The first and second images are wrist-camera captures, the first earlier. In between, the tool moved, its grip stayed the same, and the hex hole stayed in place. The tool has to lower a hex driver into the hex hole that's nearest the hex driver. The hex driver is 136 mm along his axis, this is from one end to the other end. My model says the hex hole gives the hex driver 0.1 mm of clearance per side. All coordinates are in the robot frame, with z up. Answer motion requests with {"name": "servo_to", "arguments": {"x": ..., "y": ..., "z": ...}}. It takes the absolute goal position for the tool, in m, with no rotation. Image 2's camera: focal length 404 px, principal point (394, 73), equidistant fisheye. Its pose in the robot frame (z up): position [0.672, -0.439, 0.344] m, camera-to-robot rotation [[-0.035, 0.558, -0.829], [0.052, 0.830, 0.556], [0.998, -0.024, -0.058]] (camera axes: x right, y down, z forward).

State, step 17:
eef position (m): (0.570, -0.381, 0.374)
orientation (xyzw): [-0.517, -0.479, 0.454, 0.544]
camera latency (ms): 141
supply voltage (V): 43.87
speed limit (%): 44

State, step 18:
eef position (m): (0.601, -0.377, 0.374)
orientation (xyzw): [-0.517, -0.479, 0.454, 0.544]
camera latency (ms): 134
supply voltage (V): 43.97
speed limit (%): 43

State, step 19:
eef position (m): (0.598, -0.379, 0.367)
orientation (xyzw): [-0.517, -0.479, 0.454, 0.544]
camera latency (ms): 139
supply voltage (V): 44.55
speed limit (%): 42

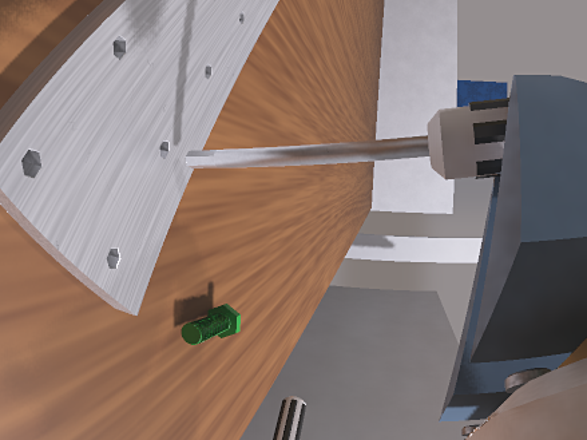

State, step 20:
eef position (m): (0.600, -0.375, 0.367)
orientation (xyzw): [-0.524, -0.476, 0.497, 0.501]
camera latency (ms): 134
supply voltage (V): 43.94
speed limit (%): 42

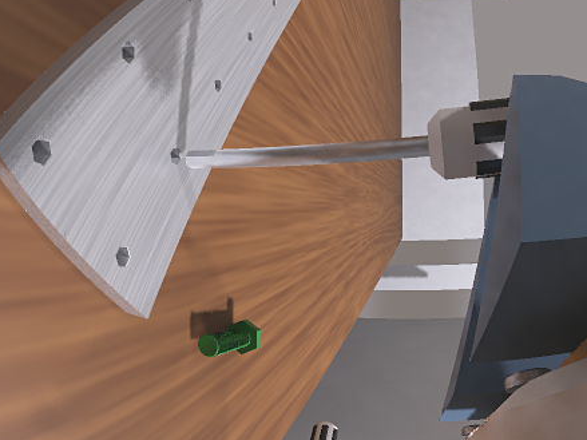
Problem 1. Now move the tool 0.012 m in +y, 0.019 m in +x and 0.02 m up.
{"name": "servo_to", "arguments": {"x": 0.619, "y": -0.363, "z": 0.387}}
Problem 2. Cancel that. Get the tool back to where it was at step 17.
{"name": "servo_to", "arguments": {"x": 0.570, "y": -0.381, "z": 0.374}}
